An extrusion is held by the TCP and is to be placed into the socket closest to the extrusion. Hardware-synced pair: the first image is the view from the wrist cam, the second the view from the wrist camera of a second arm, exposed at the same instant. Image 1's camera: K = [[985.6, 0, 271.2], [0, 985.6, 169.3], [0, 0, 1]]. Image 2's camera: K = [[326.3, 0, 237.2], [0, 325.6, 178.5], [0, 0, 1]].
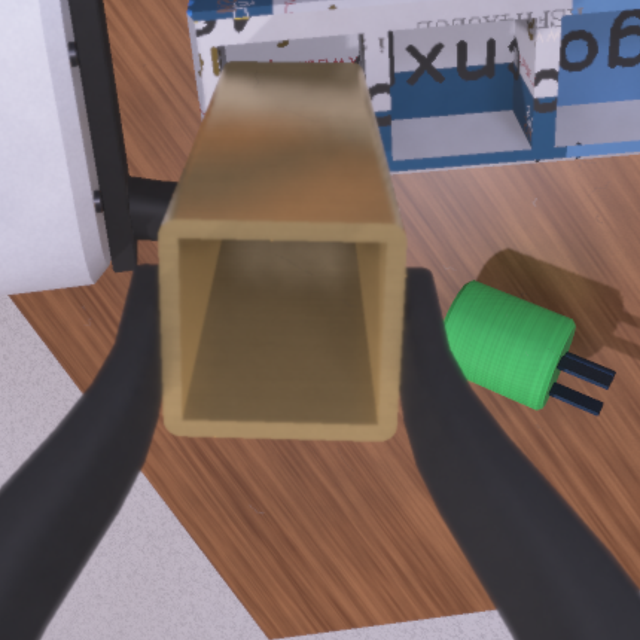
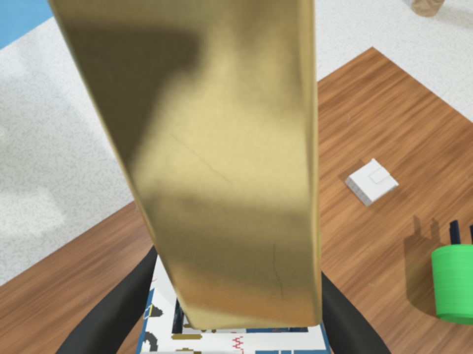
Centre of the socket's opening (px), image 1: (295, 106)
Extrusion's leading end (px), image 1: (291, 130)
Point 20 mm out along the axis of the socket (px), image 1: (298, 149)
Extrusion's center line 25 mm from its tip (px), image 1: (290, 165)
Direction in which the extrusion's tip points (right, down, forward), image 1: [0.03, -0.31, 0.95]
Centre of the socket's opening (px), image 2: (238, 277)
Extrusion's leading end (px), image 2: (254, 272)
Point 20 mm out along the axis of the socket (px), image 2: (241, 219)
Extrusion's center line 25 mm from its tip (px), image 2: (239, 196)
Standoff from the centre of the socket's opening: 3.5 mm
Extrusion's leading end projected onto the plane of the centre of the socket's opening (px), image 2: (253, 281)
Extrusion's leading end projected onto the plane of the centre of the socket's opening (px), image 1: (291, 123)

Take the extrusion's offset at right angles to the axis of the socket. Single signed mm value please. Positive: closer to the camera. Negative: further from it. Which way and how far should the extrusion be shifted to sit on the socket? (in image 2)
-0.8

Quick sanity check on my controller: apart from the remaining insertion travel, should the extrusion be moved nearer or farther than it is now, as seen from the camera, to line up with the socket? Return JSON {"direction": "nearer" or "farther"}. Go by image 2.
{"direction": "farther"}

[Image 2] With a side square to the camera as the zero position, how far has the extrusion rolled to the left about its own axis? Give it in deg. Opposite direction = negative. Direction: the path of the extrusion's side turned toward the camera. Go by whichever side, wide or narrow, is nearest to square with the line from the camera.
+10.4

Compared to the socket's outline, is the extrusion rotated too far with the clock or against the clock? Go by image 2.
with

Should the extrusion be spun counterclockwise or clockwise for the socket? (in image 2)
Counterclockwise

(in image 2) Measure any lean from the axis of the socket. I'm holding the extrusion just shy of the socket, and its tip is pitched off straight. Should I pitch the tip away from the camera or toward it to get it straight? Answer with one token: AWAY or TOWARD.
TOWARD

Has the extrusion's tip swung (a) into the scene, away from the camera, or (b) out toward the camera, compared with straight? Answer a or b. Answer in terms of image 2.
a

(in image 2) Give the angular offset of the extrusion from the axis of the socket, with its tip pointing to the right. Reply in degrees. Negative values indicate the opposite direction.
+11.1

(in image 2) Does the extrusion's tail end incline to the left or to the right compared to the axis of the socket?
Left

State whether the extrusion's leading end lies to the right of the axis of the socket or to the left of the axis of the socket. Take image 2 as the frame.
Right

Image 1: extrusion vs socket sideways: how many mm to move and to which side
1.1 mm, right

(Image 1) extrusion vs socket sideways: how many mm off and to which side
1.1 mm, left
